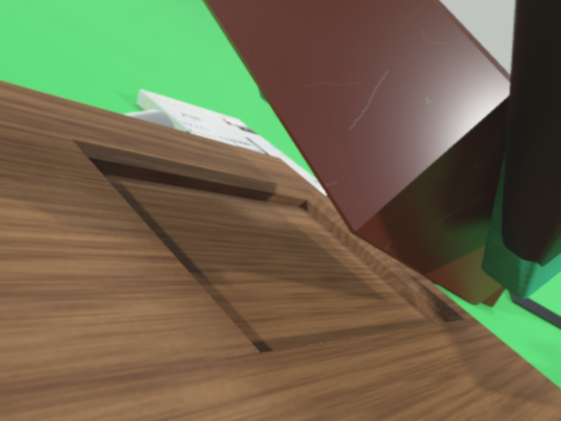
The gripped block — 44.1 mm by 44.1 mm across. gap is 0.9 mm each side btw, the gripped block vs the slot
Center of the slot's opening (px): (295, 241)
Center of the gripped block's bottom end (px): (357, 176)
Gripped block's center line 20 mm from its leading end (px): (457, 82)
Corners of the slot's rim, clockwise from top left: (88, 146), (309, 193), (455, 315), (264, 342)
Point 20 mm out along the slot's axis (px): (345, 129)
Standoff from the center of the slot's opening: 15 mm
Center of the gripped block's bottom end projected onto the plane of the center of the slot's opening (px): (319, 255)
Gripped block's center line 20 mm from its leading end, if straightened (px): (420, 46)
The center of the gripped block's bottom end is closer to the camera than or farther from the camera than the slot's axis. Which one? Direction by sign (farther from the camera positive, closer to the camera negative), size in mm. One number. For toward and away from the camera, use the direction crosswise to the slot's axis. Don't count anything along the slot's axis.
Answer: -1
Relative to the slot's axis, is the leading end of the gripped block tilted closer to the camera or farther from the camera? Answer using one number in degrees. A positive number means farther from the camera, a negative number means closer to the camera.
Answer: -1.3
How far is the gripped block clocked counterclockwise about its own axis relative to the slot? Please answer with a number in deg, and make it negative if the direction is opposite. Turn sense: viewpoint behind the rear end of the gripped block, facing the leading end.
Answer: -2.5
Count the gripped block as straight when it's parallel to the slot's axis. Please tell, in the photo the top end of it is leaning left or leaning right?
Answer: right
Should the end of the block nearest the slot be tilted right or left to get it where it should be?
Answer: right
